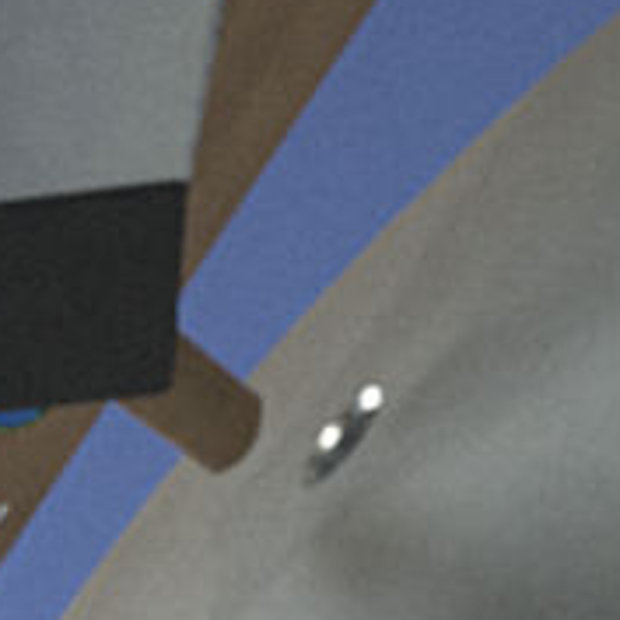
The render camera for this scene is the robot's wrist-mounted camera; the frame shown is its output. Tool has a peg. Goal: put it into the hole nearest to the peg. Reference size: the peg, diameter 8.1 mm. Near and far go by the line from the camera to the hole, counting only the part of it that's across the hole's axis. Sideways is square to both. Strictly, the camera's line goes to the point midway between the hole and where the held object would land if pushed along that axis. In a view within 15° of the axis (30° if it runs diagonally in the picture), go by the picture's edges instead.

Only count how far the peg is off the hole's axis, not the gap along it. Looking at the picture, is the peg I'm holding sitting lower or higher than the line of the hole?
lower
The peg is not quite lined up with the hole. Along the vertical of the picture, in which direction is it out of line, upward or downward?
Downward
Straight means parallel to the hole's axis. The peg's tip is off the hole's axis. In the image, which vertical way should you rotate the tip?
Down
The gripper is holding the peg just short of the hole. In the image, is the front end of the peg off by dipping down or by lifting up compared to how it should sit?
up
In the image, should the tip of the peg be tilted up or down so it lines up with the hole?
down
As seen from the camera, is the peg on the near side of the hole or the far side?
far
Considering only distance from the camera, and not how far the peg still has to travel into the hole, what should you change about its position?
Move it closer to the camera
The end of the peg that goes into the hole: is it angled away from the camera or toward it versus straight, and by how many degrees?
Away from the camera, 12.1°
